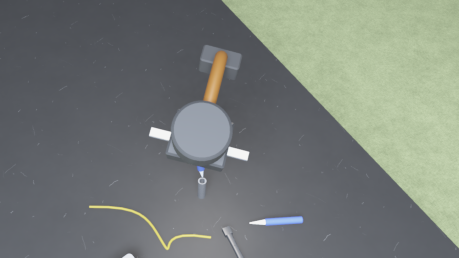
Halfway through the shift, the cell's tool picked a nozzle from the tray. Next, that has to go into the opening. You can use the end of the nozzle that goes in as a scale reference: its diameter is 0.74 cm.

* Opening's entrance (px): (202, 180)
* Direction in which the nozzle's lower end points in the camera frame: [0.04, 0.56, 0.82]
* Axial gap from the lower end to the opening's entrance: 9.4 mm
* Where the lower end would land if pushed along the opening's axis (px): (202, 180)
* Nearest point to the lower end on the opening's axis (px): (202, 177)
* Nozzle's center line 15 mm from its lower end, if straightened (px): (202, 170)
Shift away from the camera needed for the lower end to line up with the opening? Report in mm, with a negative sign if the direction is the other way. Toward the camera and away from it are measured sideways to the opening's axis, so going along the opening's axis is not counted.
-0.4
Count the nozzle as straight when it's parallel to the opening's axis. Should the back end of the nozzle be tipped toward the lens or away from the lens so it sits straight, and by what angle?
Away from the lens, 7°
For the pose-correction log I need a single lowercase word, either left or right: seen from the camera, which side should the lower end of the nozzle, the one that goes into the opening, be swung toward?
left
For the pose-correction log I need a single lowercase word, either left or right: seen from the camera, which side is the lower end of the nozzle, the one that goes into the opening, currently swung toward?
right
